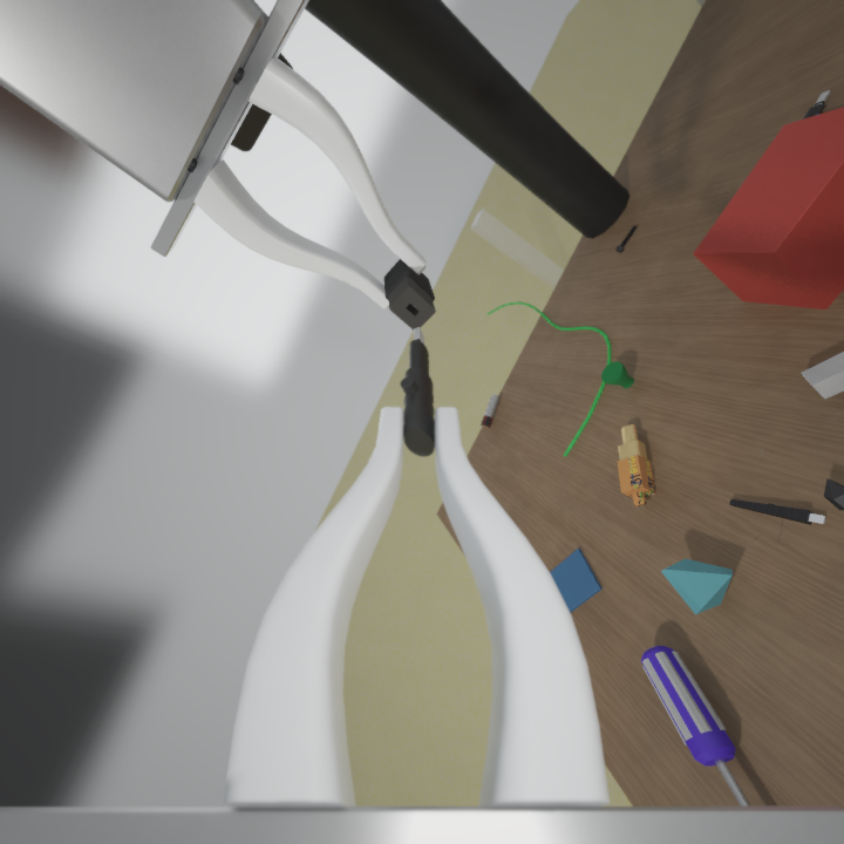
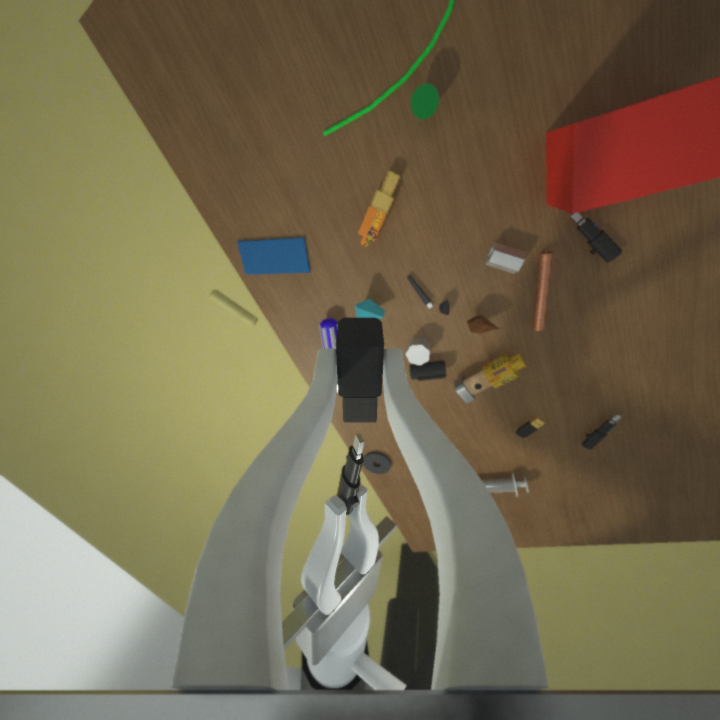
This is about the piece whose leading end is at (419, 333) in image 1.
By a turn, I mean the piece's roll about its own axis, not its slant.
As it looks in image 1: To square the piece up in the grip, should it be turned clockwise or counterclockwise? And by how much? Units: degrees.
Clockwise, 22°
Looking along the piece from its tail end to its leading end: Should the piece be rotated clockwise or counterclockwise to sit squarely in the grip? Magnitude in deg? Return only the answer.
Clockwise, 22°
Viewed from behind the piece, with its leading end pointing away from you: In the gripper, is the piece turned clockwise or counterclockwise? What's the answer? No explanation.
Counterclockwise
